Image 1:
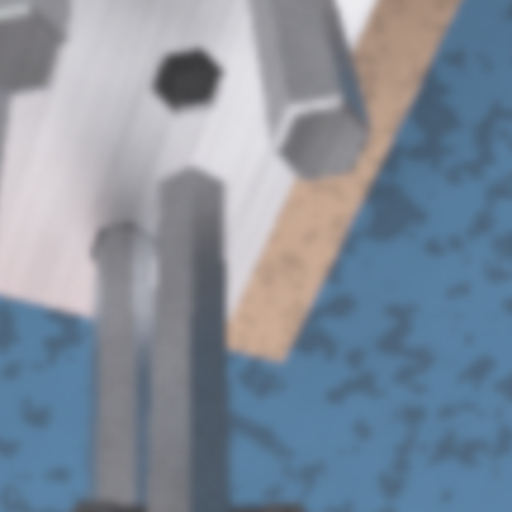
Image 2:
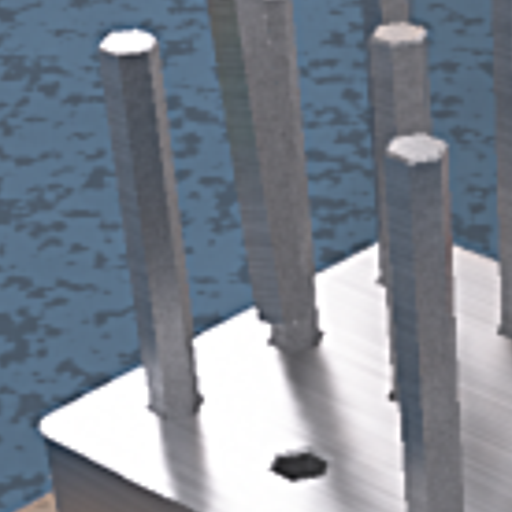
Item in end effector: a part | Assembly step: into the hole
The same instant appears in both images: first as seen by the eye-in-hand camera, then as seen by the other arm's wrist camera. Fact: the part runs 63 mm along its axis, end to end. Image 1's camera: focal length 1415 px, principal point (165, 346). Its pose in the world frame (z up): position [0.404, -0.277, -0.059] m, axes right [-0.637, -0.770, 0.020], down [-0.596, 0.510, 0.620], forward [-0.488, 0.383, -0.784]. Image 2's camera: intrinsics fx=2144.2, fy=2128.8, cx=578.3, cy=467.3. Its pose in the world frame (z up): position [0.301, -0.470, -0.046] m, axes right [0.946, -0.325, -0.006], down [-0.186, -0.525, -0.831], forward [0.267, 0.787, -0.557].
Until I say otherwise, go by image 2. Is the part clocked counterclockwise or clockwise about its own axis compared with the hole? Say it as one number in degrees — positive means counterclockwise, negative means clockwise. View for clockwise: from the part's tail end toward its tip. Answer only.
19

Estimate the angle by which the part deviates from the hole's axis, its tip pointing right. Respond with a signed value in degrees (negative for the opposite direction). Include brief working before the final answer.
Tip at (282, 315)
30 mm back along its center line: (249, 93)
If it were straight, that would be at (262, 99)
The difference has a component of 12.1 px left
At about 8.39 px/mm, that's 12.1 / 8.39 = 1.4 mm
Its tail end leans asin(1.4 / 30) = 3° that way, so its tip points right
Final answer: 3

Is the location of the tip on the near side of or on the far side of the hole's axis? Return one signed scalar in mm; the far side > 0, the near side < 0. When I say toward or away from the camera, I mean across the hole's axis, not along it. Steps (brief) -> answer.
Image 2: tip at (282, 315), hole at (299, 464)
Image 1: tip at (191, 193), hole at (188, 81)
Let g be the gap along the axis, d the offset away from image 2's camera, and s the offset to the right in image 2
s ≈ -0.4 mm
In image 2 it looks 19.2 mm out along the axis: 0.84 g + 0.55 d = 19.2
In image 1 it looks -0.5 mm across the axis (right is positive): -0.9 d - 0.43 s = -0.5
Solving: g = 22.4 mm, d = 0.7 mm
Final answer: 0.7

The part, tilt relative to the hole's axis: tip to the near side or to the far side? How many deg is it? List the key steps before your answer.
If it were straight, the part would be seen about 61° from end-on
It's seen about 65° from end-on
Its tail end leans 65 - 61 = 4° to the far side, so its tip points to the near side
Final answer: near side, 4 degrees

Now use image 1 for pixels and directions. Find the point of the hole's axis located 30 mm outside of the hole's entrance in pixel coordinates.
(199, 228)

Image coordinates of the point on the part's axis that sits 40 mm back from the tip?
(189, 490)

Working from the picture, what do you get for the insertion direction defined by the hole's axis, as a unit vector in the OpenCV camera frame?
[-0.02, -0.62, 0.78]

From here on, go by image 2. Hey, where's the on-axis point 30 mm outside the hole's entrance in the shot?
(281, 266)

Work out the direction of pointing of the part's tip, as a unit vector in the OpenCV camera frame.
[0.07, 0.86, 0.50]

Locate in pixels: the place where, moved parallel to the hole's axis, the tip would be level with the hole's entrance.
(296, 461)

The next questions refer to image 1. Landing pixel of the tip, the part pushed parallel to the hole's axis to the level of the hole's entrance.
(184, 87)
